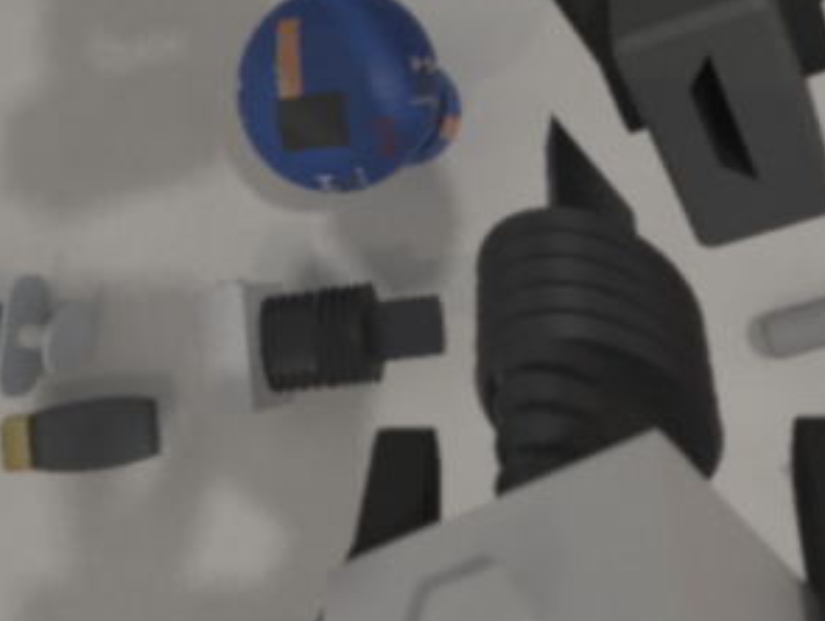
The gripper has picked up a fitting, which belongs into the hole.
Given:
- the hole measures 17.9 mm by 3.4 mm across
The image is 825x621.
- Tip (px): (582, 167)
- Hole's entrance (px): (719, 123)
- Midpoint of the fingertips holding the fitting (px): (614, 437)
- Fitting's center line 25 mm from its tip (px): (597, 346)
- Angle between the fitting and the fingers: 4°
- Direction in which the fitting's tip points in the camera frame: [-0.05, -0.64, 0.77]
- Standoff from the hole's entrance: 0.5 mm
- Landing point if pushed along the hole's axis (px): (582, 164)
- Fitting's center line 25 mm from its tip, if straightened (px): (587, 340)
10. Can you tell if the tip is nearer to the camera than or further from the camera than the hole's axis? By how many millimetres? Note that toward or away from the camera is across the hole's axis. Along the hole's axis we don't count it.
Further, 3.6 mm
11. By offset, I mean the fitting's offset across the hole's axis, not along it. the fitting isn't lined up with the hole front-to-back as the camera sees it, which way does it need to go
forward, toward the camera
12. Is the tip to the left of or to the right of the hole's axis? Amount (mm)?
Left, 14.6 mm
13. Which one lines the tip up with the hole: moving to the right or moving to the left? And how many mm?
Right, 14.6 mm
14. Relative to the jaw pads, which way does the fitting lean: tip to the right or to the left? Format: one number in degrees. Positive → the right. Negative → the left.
-3
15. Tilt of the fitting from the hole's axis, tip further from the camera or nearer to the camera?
Nearer
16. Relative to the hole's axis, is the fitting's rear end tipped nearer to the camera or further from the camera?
Further
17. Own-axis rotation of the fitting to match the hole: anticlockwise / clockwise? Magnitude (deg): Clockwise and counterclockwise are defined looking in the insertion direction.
Clockwise, 11°
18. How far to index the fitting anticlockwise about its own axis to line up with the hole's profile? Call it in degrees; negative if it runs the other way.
-11
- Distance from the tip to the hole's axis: 15.1 mm
